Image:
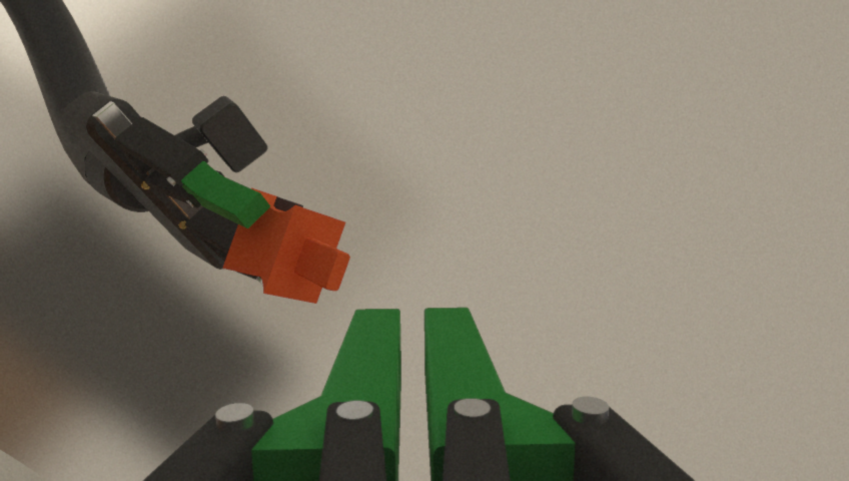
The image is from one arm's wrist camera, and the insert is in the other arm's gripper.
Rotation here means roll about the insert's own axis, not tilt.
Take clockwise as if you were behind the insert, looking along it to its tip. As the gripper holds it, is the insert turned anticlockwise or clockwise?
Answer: clockwise
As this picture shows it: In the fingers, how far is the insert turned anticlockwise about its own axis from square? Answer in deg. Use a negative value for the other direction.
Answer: +30
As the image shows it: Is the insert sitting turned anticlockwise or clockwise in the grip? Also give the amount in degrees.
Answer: 30° anticlockwise
